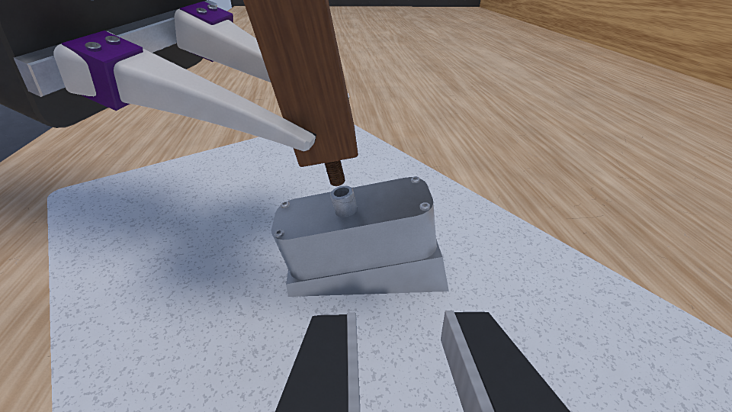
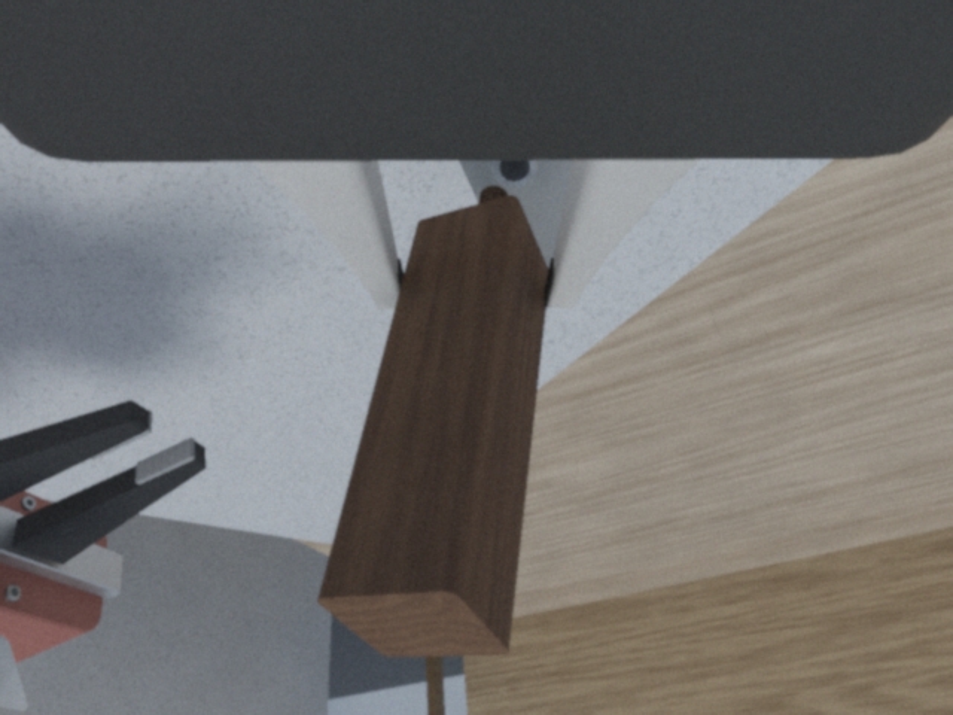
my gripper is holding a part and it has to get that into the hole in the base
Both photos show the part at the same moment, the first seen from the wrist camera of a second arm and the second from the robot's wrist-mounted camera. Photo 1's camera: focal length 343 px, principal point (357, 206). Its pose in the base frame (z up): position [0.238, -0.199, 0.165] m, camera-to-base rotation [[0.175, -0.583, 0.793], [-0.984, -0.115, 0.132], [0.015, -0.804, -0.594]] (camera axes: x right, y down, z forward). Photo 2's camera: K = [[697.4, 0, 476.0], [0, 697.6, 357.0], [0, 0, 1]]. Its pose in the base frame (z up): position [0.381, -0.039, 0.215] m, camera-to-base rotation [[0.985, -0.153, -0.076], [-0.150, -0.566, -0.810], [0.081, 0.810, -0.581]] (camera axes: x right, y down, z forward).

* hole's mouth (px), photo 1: (341, 192)
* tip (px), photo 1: (337, 181)
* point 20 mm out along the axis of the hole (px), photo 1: (332, 159)
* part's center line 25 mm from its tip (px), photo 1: (326, 139)
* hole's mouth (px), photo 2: (514, 167)
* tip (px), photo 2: (494, 197)
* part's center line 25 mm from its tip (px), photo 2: (483, 257)
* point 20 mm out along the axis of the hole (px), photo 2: (518, 206)
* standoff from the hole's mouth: 11 mm
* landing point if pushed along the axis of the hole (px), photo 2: (493, 176)
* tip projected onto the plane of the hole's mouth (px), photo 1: (342, 198)

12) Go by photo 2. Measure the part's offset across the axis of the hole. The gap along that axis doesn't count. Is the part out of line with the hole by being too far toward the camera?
No

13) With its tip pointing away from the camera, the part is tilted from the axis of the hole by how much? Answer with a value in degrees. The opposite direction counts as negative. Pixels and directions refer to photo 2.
-4

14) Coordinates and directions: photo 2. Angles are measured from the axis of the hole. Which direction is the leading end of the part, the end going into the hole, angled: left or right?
right

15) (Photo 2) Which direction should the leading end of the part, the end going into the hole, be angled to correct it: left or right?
left

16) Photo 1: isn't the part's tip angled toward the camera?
no

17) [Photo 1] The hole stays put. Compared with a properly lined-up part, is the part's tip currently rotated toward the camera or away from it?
The tip is rotated 9° away from the camera.
